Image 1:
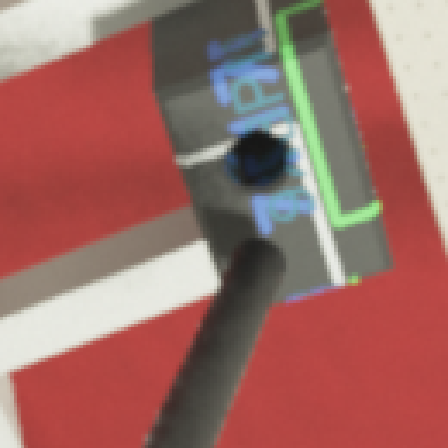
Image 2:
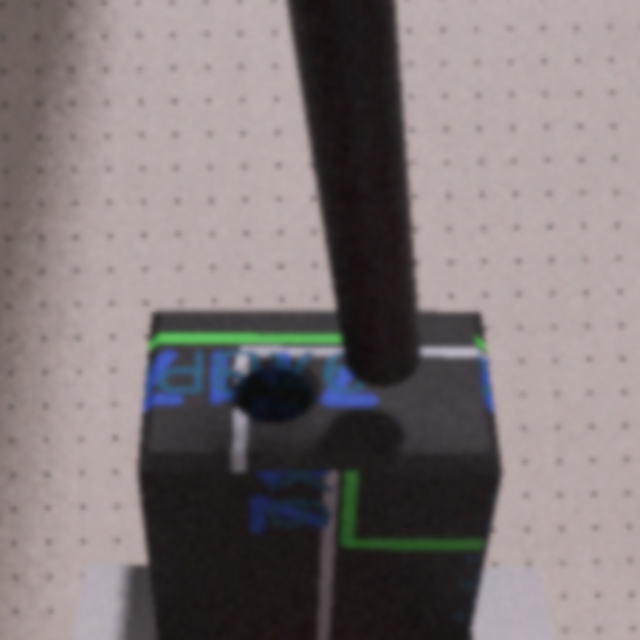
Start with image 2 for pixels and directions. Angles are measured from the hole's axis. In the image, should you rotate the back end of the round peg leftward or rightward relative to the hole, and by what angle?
Rightward, 8°
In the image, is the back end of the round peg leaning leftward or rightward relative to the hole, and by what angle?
Leftward, 8°
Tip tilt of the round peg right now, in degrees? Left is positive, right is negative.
-8°
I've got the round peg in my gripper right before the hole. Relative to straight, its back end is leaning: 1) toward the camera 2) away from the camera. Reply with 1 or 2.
1
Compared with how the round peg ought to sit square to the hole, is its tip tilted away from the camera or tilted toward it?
Away from the camera
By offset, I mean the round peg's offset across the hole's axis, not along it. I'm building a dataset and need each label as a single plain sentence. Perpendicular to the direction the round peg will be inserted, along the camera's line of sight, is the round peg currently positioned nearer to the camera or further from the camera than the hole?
It is positioned nearer to the camera.
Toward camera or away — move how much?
2.2 mm away from the camera.
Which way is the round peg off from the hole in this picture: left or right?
right
